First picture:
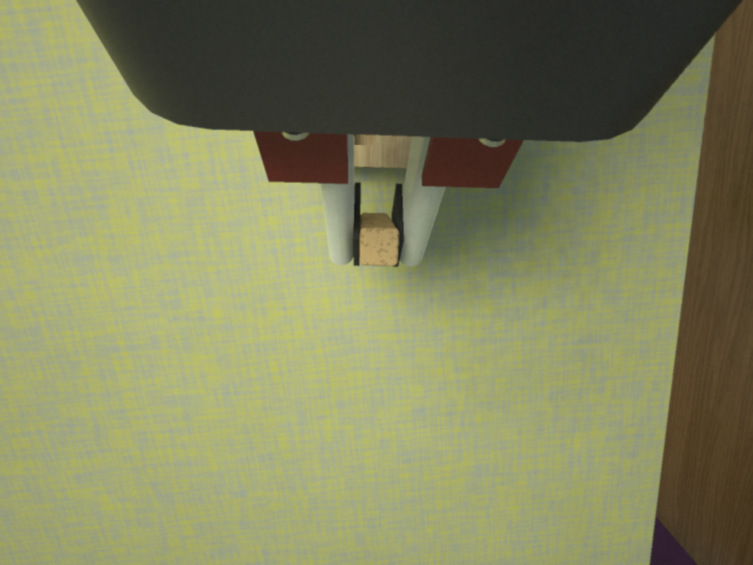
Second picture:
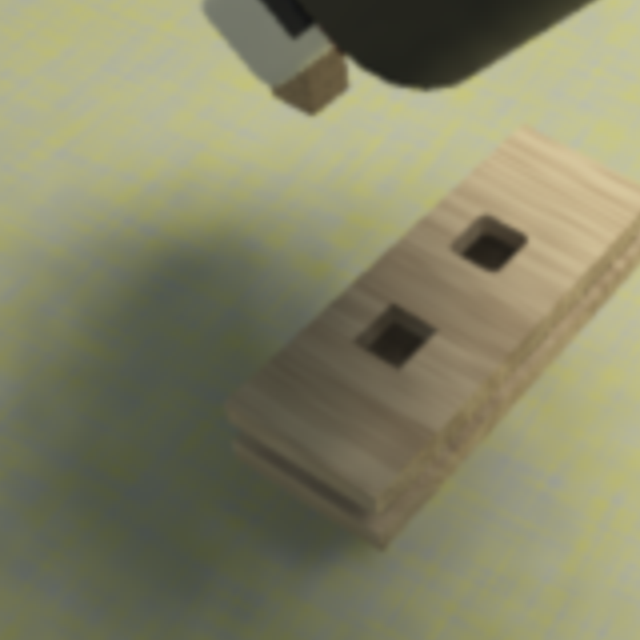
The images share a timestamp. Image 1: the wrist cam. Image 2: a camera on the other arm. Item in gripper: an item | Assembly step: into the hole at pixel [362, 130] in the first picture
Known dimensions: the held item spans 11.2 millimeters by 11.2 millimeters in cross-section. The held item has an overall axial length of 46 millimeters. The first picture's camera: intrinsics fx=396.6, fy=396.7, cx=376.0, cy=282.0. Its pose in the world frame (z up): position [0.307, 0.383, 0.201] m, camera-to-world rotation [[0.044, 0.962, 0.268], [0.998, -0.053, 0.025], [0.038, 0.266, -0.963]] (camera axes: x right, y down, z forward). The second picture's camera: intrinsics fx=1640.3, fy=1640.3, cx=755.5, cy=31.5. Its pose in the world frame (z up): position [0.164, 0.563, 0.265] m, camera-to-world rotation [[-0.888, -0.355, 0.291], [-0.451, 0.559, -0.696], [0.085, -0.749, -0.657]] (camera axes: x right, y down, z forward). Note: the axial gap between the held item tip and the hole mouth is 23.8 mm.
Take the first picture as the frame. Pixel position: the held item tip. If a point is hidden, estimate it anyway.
[374, 226]

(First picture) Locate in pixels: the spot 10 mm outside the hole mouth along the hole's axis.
[362, 128]

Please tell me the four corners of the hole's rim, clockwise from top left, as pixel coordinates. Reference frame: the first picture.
[348, 115], [376, 116], [375, 145], [348, 144]

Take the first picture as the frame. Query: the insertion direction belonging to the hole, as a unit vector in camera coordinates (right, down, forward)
[-0.04, -0.27, 0.96]

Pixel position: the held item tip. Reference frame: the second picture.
[310, 91]

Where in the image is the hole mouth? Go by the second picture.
[489, 243]

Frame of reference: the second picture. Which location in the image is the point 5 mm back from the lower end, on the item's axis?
[308, 72]

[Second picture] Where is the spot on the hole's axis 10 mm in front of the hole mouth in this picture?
[488, 208]

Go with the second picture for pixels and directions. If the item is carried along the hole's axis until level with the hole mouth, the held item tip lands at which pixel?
[321, 176]

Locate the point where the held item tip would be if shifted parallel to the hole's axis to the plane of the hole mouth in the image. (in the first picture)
[372, 219]

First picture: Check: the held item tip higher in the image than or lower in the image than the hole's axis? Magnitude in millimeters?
38.5 mm lower

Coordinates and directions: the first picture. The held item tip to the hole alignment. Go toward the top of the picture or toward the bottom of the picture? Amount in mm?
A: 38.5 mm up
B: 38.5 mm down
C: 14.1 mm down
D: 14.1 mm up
A

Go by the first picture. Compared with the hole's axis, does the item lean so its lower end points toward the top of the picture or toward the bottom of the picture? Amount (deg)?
0°

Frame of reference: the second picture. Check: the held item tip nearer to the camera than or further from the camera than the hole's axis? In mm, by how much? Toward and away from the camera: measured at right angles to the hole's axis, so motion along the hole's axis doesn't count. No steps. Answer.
22.6 mm further

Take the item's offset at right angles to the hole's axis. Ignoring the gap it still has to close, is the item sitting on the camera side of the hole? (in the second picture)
No
